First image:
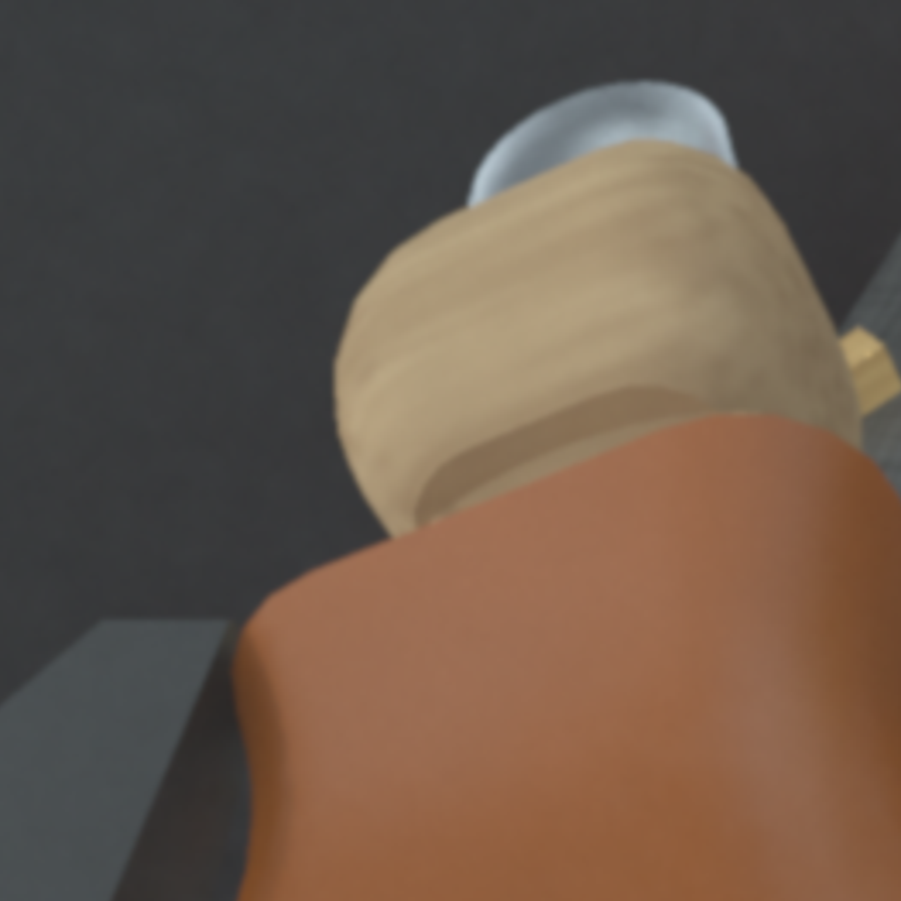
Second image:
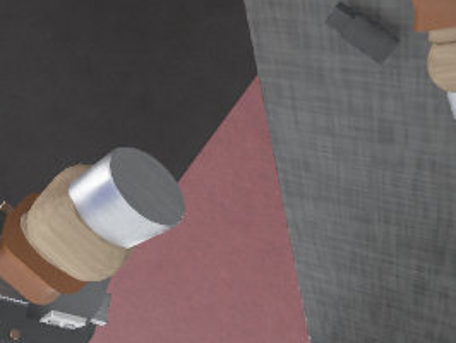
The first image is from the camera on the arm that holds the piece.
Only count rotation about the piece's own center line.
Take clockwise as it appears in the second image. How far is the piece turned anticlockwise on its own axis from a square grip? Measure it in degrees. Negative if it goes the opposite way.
-26
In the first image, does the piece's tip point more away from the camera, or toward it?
away
